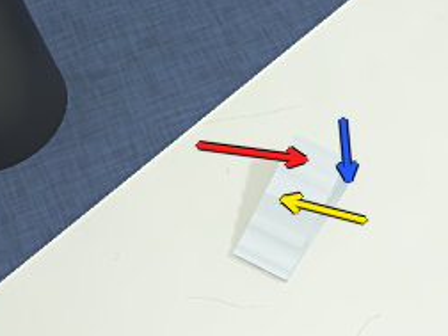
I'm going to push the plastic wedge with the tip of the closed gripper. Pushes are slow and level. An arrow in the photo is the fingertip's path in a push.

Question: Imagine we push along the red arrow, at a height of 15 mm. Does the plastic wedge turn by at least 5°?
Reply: Yes

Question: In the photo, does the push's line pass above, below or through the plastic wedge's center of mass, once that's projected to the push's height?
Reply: Above it

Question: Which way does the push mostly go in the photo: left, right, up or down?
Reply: right

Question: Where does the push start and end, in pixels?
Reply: From (199, 145) to (303, 159)
